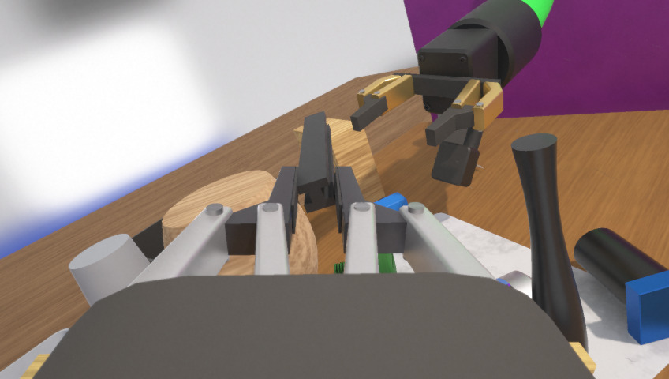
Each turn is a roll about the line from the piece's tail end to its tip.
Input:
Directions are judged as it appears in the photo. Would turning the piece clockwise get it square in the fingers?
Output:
Yes

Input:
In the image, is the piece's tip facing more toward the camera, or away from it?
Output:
Away

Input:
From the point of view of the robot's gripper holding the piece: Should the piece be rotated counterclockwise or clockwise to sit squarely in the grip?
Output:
Clockwise

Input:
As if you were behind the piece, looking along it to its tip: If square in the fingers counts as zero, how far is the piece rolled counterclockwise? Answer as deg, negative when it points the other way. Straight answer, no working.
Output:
19
